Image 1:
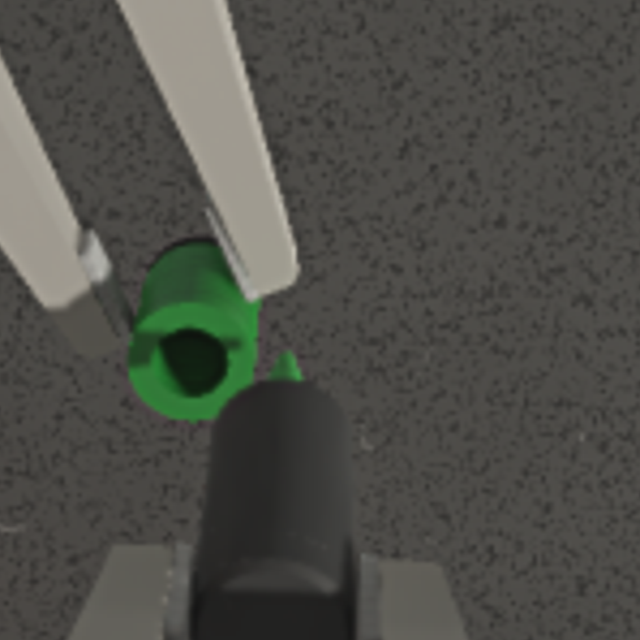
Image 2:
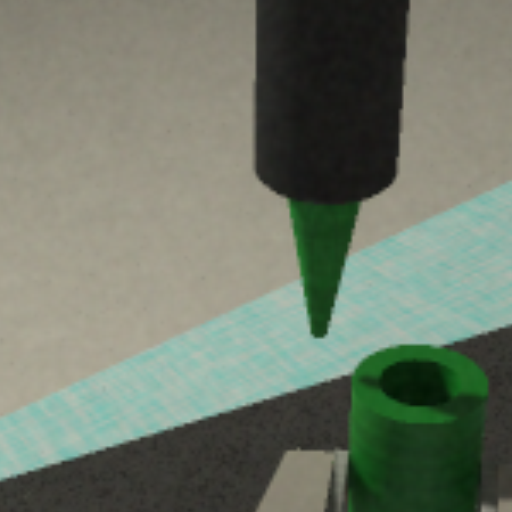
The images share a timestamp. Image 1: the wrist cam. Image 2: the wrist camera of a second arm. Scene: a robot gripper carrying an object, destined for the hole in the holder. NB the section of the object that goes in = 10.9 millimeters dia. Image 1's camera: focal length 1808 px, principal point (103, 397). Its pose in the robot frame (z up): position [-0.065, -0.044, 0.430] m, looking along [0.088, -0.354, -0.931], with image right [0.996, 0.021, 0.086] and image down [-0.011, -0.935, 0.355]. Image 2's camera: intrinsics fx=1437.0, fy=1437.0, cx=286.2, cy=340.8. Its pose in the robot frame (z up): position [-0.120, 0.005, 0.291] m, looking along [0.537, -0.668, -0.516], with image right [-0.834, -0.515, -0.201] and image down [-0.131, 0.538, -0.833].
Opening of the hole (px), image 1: (190, 362)
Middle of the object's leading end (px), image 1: (286, 358)
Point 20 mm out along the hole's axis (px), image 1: (181, 421)
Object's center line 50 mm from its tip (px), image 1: (276, 540)
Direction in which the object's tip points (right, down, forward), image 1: [0.11, -0.45, 0.89]
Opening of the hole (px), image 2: (419, 382)
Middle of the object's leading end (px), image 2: (318, 333)
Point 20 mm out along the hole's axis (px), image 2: (427, 258)
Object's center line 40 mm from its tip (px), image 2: (330, 59)
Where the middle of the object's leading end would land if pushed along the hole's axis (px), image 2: (318, 366)
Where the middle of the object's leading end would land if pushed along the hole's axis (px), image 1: (286, 343)

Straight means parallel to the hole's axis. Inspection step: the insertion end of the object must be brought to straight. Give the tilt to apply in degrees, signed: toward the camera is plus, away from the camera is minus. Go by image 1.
-2.2°

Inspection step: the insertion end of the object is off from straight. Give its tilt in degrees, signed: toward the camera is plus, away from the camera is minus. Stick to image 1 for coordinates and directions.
2.2°

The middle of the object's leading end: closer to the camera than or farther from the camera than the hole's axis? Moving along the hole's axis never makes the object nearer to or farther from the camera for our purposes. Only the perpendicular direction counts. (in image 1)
Closer

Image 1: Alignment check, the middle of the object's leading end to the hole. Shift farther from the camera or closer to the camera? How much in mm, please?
Farther, 4.6 mm

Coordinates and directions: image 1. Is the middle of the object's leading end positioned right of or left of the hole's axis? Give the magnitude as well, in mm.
Right, 13.8 mm

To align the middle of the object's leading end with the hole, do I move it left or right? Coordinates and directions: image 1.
Left

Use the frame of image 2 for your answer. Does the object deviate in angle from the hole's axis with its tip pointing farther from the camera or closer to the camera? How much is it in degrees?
Closer, 1.8°

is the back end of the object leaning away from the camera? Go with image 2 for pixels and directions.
yes

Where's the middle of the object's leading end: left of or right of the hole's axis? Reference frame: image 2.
Left

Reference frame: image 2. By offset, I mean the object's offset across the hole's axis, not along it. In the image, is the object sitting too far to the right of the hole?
No
